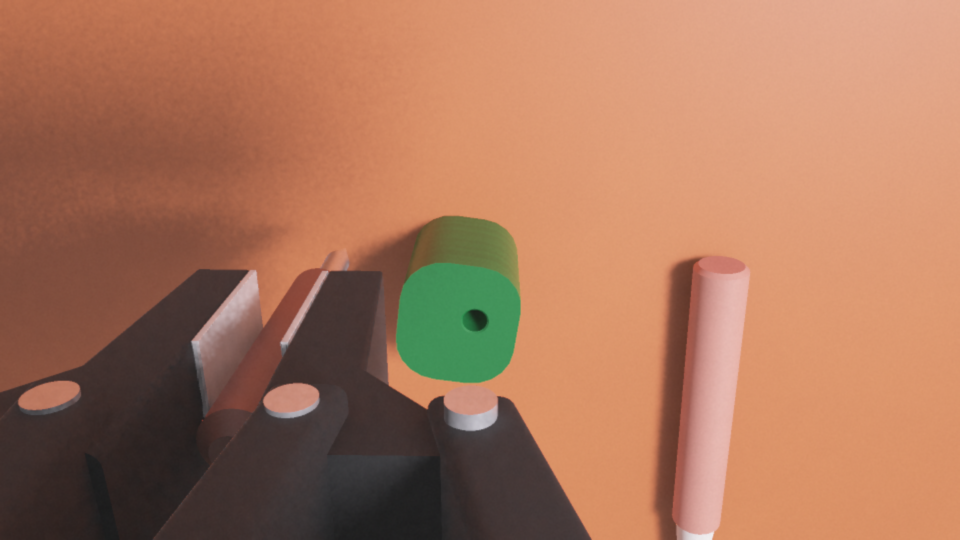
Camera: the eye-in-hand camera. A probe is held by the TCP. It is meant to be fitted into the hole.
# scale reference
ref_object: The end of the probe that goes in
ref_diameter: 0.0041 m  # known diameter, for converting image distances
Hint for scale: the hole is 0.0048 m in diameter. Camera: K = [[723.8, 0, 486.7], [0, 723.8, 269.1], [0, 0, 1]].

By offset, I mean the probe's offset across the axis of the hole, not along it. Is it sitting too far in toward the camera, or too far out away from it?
Too far in toward the camera

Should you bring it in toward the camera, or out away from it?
Out away from it

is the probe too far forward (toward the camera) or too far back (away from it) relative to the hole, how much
too far forward, 9.0 mm

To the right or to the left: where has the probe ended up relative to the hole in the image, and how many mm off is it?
To the left, 26.7 mm
